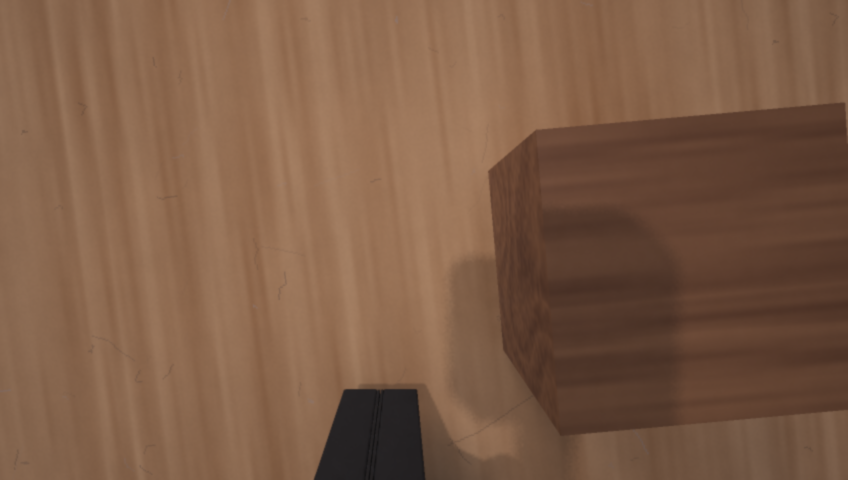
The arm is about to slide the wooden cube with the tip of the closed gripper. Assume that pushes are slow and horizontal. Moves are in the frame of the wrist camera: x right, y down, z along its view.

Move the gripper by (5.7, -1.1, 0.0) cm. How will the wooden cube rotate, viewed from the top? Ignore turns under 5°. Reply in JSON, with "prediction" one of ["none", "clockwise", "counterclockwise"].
{"prediction": "none"}

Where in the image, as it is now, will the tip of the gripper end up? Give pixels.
(616, 363)
